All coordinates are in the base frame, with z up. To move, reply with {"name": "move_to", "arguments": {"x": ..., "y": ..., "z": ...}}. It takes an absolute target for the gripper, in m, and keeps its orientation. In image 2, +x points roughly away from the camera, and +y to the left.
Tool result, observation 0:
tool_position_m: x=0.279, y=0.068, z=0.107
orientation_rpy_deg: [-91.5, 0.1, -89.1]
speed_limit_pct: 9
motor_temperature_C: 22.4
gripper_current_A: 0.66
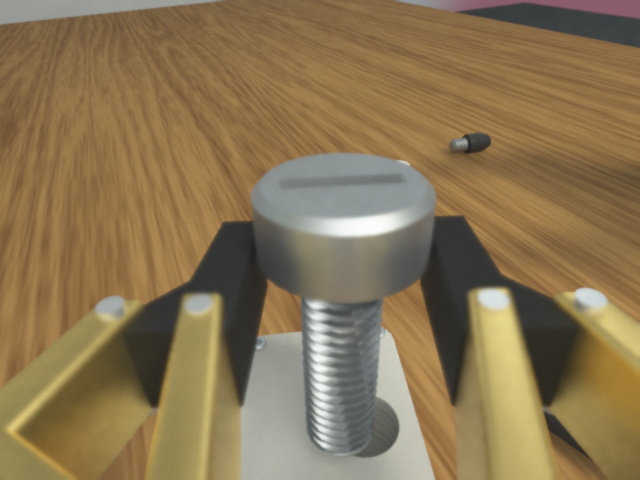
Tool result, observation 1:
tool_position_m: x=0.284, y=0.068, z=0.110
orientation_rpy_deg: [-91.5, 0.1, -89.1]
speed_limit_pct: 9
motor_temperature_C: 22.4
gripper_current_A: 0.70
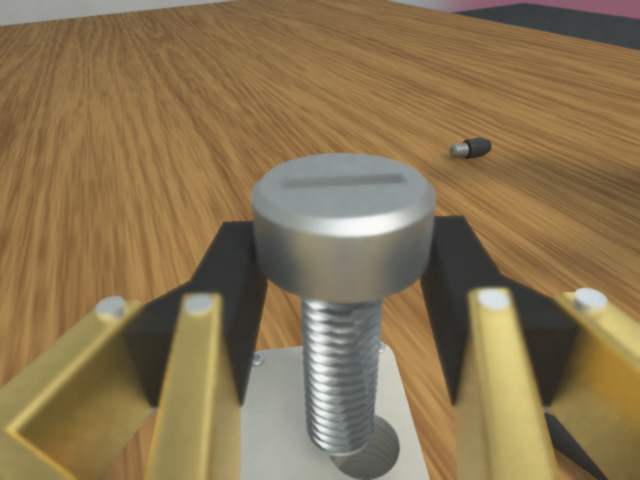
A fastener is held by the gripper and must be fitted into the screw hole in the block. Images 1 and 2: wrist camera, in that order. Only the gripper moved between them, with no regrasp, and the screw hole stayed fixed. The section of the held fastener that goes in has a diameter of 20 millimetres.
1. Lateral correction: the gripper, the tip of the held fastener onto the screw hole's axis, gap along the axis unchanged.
{"name": "move_to", "arguments": {"x": 0.284, "y": 0.061, "z": 0.110}}

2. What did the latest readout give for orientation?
[-91.5, 0.1, -89.1]

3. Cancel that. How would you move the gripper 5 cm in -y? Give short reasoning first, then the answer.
Now at x=0.284, y=0.068, z=0.110
Move by x=0.000, y=-0.050, z=0.000
x: 0.284 + 0.000 = 0.284
y: 0.068 - 0.050 = 0.018
z: 0.110 + 0.000 = 0.110
Answer: {"name": "move_to", "arguments": {"x": 0.284, "y": 0.018, "z": 0.110}}
